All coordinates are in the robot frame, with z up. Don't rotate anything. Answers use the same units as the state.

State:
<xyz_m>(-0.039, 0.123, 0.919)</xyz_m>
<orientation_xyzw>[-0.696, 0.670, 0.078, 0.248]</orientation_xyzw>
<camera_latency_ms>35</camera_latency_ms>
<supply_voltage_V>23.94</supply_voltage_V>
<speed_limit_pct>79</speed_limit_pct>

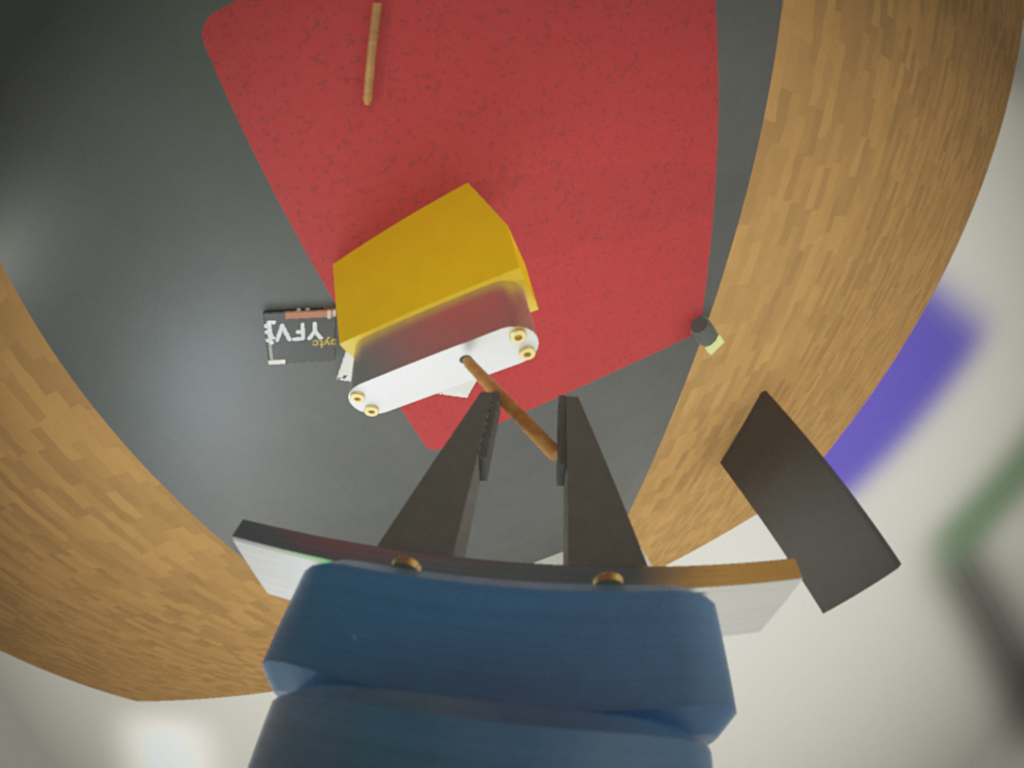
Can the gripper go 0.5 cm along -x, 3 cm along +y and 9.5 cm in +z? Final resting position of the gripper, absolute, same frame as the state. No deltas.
(-0.044, 0.153, 1.014)
